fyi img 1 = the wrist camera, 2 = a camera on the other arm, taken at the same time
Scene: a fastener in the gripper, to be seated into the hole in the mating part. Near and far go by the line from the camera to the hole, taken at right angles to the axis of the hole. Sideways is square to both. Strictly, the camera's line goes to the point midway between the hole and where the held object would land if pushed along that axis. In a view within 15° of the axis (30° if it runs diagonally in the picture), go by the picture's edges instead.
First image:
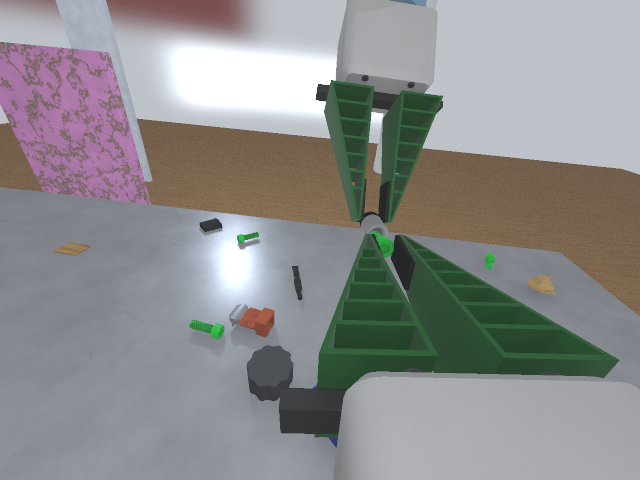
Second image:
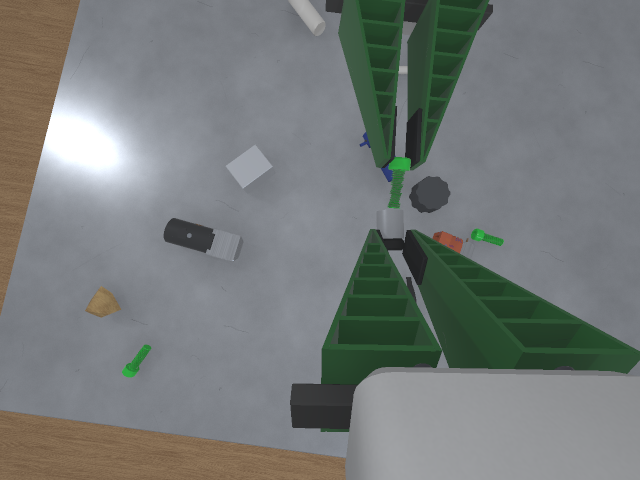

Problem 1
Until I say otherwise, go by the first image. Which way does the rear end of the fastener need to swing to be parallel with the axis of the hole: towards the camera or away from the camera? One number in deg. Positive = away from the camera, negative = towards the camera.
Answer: 14
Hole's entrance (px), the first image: [377, 234]
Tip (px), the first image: [374, 236]
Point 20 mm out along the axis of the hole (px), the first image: [385, 249]
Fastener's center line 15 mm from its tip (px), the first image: [378, 241]
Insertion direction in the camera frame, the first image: [-0.08, -0.49, 0.87]
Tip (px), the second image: [393, 208]
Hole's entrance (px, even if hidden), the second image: [389, 211]
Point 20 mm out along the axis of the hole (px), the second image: [388, 178]
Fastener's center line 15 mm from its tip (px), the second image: [397, 183]
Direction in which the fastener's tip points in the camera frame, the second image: [-0.08, 0.98, 0.19]
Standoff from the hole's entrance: 2.0 mm
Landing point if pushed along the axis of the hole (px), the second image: [393, 211]
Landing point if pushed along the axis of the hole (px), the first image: [373, 234]
